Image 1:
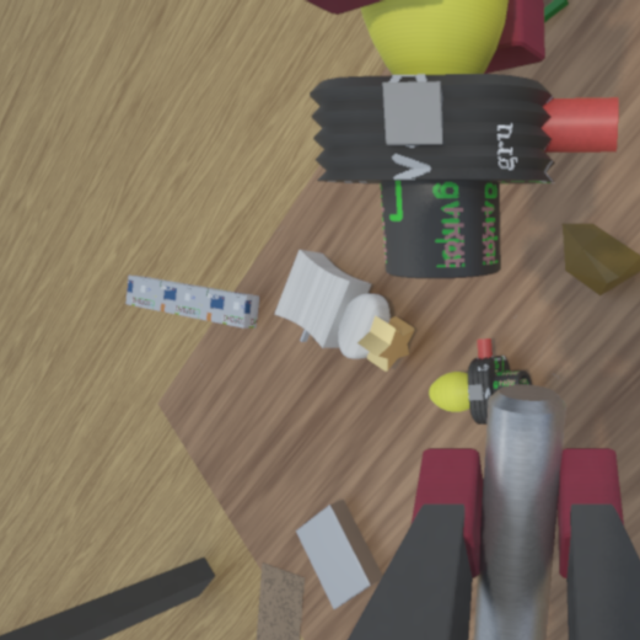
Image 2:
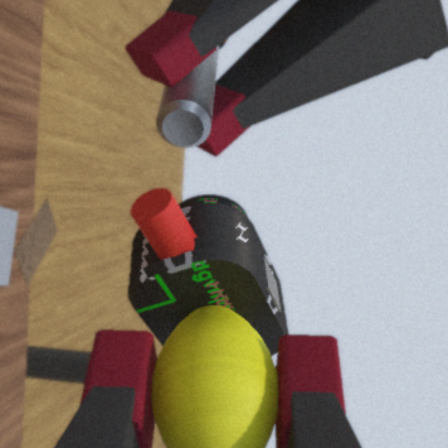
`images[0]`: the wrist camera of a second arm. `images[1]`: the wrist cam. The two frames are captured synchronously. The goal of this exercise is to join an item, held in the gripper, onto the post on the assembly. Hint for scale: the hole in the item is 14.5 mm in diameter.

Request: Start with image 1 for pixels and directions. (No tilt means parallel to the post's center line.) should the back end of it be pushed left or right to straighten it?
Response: right

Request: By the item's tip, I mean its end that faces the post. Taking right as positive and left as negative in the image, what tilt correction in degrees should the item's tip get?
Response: -4°

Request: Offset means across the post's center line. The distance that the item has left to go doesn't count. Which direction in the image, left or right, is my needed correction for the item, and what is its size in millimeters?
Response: Right, 15 mm

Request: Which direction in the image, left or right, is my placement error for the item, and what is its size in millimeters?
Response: Left, 15 mm

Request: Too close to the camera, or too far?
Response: Too far.

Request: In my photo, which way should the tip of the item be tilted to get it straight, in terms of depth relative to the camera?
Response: Toward the camera

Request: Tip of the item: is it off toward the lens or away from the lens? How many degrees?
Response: Away from the lens, 3°

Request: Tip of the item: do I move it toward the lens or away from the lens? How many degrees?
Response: Toward the lens, 3°
